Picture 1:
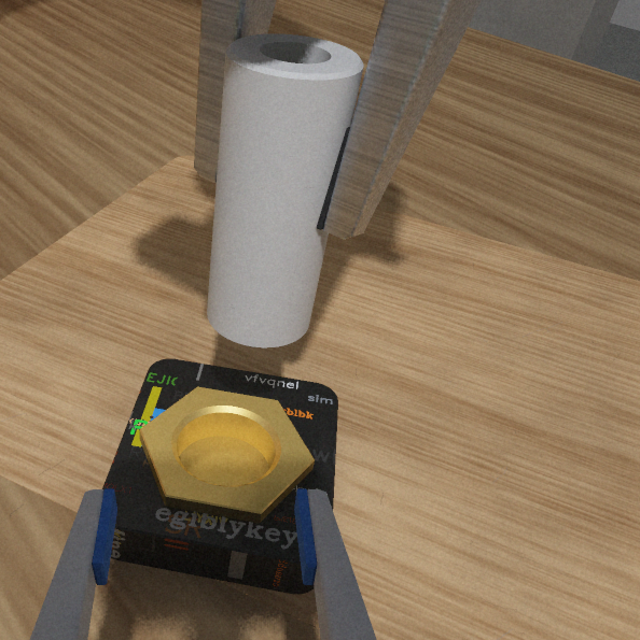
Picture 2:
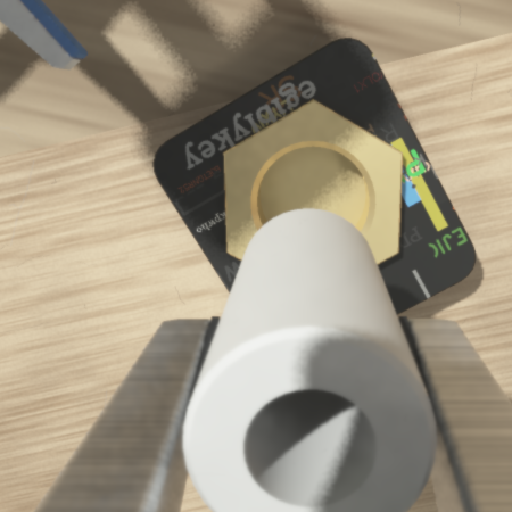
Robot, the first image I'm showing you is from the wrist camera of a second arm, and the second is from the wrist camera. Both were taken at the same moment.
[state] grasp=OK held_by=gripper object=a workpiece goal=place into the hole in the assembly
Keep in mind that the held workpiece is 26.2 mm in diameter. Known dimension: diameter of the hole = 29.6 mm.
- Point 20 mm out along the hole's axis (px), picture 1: [232, 394]
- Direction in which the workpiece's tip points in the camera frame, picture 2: [0.00, -0.26, 0.97]
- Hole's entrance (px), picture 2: [313, 204]
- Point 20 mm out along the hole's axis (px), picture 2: [313, 220]
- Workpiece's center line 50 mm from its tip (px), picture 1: [286, 111]
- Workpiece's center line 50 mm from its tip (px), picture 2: [309, 398]
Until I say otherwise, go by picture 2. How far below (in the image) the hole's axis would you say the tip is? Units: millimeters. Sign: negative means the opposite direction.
+5.5
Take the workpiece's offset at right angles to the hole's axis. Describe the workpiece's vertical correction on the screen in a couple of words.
Move it up
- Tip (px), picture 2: [308, 274]
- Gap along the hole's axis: 44.7 mm
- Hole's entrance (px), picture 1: [226, 443]
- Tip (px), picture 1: [258, 315]
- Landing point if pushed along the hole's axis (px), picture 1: [240, 435]
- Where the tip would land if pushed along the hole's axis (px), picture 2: [308, 224]
